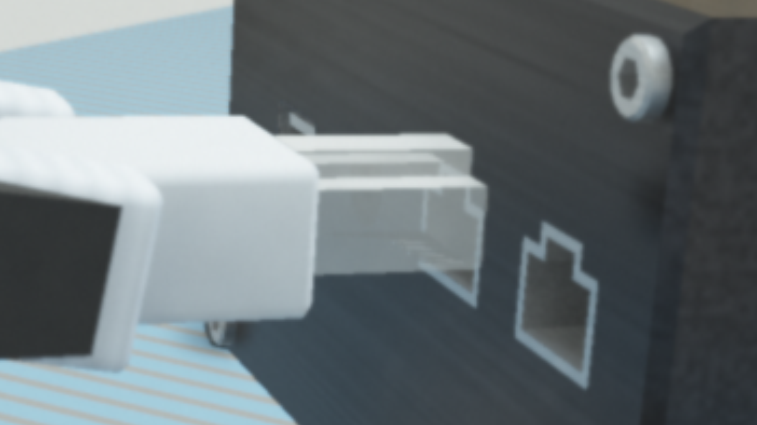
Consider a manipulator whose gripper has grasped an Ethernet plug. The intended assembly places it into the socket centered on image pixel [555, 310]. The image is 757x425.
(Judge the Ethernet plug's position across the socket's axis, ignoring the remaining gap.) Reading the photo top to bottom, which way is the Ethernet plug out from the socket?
Toward the top
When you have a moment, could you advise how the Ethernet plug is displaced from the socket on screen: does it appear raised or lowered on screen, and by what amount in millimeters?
Raised, 8.6 mm
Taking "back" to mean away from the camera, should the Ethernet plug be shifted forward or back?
back
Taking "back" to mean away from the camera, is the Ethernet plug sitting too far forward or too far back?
too far forward
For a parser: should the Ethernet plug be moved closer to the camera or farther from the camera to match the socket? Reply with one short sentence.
It should be moved farther from the camera.
